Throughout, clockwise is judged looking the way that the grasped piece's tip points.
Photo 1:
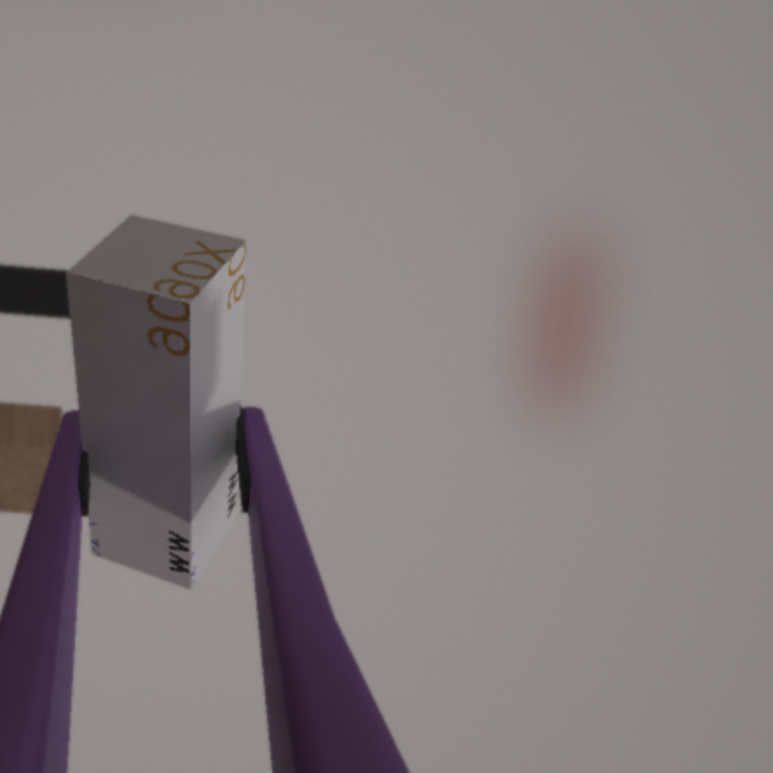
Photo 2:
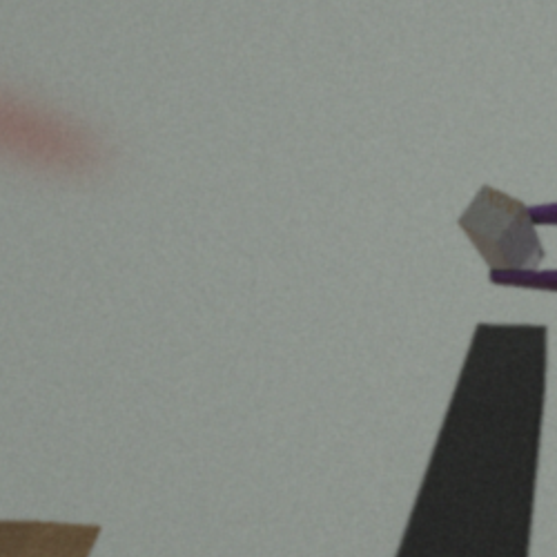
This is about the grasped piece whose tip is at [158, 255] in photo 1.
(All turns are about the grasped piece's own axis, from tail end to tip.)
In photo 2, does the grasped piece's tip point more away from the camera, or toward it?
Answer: toward
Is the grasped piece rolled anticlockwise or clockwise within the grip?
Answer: anticlockwise
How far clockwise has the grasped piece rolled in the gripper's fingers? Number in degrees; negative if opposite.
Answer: -27
